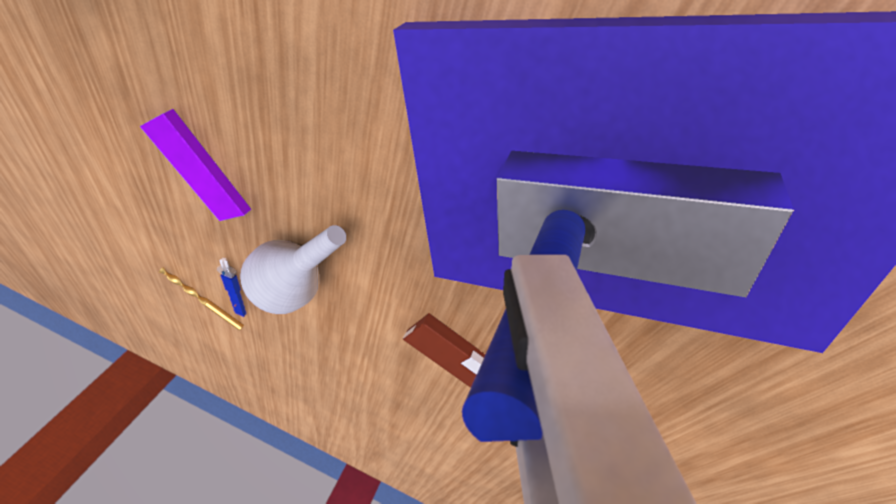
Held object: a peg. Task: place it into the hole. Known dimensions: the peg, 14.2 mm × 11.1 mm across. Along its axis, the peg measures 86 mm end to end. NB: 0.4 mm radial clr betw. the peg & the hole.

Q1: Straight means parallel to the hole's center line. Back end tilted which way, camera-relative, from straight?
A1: Toward the camera.
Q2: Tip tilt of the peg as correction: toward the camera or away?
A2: As correction, the tip should be tilted 14° toward the camera.
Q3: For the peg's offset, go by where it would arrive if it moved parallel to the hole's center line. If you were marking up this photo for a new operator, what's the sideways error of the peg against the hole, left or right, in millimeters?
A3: Left, 3.2 mm
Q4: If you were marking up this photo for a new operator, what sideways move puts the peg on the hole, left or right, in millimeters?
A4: Right, 3.2 mm
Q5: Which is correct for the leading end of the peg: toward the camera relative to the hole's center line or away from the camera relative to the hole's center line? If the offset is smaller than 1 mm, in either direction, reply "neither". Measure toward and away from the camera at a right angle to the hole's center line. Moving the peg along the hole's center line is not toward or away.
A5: Toward
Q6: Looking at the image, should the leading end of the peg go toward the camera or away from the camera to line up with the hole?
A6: Away
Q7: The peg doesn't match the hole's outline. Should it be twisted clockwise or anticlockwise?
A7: clockwise
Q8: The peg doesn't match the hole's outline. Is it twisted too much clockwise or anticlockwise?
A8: anticlockwise
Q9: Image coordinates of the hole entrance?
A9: [572, 233]
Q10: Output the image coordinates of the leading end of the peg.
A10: [563, 229]
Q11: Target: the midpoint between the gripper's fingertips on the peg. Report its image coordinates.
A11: [533, 318]
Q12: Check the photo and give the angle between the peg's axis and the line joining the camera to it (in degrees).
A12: 24
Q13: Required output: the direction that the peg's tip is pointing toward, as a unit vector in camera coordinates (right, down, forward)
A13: [0.36, -0.45, 0.82]
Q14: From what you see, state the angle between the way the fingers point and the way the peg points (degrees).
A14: 20
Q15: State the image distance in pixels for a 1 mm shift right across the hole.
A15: 3.0
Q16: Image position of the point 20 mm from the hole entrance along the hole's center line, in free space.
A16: [562, 271]
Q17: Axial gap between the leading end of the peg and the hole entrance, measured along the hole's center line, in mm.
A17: 2.8 mm
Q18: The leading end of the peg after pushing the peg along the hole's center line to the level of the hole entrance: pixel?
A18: [564, 224]
